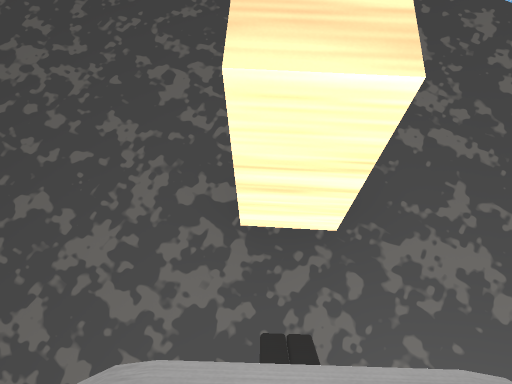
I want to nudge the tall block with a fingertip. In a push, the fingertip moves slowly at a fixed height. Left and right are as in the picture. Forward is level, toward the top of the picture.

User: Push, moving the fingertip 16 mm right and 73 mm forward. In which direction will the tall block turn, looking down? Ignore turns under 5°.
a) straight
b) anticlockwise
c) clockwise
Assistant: b
